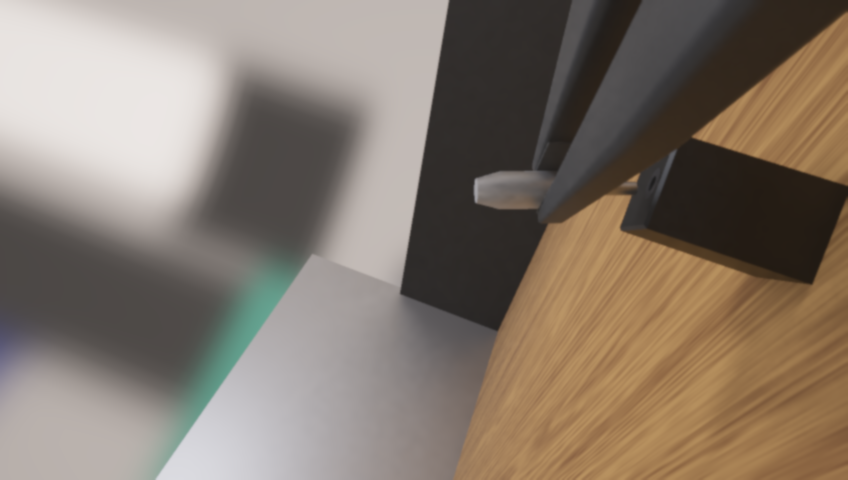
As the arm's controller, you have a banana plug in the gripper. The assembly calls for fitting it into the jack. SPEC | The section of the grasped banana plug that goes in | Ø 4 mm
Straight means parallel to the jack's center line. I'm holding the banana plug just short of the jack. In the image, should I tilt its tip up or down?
Down
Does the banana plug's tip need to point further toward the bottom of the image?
Yes
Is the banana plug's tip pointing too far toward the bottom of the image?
No
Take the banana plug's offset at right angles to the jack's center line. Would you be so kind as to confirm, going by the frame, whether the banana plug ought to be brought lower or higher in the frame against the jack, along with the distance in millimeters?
Higher, 2.7 mm
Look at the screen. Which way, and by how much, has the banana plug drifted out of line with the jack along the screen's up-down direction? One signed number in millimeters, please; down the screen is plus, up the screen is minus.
+2.7 mm
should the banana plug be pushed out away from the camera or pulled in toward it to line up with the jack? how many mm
pulled in toward the camera, 1.8 mm
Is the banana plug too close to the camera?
No.
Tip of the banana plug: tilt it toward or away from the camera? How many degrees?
Toward, 13°
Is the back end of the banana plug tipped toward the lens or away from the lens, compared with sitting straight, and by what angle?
Toward the lens, 13°
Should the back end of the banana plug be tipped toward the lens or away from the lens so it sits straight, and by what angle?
Away from the lens, 13°
